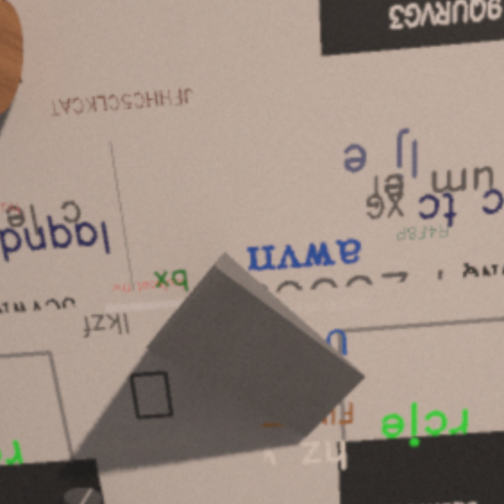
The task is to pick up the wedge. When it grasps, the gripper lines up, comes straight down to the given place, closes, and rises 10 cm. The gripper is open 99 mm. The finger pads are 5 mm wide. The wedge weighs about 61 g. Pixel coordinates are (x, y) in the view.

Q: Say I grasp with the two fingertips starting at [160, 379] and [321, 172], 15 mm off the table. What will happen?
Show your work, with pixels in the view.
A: Way in: clear.
The fingers overlap it by 26 mm from their tips.
Width at the pads: 38 mm
Once gripped, the pads press on it about 10° from head-on.
Weight: about 61 g
Center of mass: [245, 339], 17 mm horizontally from the middle of where it's gripped
The pads can hold that.
Answer: It's held firmly, and lifts cleanly.
